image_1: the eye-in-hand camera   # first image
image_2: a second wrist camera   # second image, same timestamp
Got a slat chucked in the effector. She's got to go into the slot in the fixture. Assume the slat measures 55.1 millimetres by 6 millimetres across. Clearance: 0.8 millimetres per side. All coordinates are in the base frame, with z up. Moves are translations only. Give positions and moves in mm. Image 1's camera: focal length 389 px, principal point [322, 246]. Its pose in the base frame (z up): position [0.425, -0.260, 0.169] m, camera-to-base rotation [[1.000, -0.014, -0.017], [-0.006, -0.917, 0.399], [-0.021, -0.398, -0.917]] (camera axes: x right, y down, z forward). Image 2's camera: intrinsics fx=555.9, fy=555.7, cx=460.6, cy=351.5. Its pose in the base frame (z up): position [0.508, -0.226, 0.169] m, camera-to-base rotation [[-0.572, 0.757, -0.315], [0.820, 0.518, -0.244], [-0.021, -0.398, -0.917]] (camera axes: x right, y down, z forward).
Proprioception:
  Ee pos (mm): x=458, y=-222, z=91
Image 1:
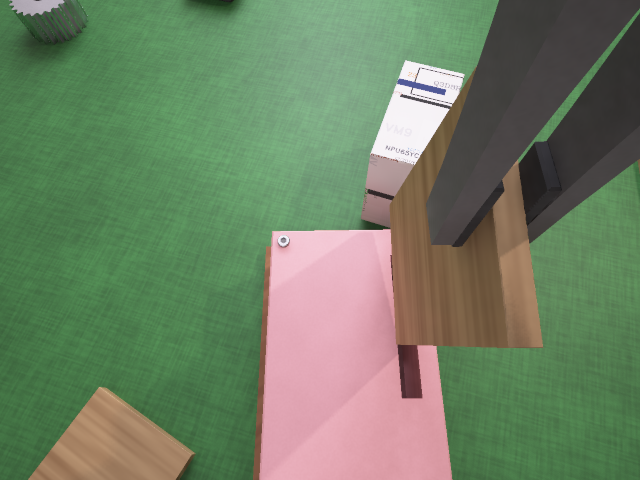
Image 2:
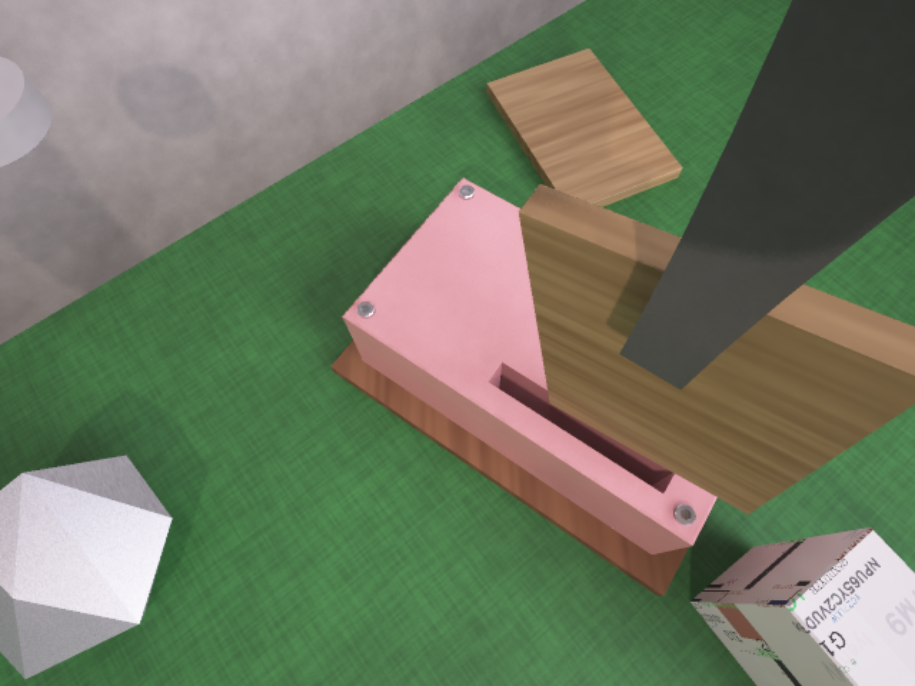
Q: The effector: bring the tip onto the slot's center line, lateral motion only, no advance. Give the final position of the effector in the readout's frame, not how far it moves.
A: x=460, y=-239, z=91
